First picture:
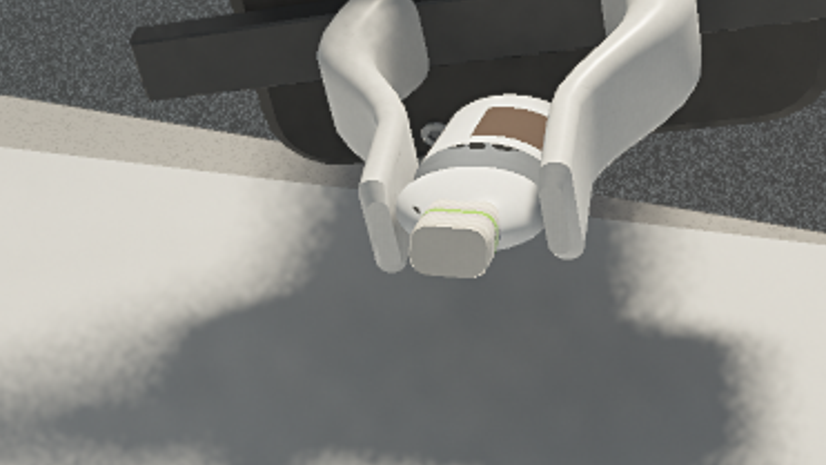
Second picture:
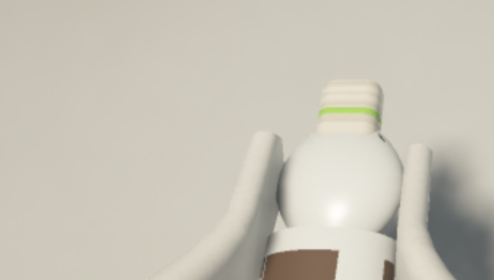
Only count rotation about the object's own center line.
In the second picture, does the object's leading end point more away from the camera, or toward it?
away
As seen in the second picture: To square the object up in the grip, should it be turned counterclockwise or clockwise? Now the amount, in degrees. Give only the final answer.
9.5 degrees clockwise
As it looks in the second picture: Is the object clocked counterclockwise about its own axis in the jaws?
yes
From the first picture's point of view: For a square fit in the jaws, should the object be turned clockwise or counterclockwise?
counterclockwise
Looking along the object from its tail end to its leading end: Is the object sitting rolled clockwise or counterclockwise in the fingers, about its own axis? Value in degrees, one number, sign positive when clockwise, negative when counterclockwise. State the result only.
-9.5
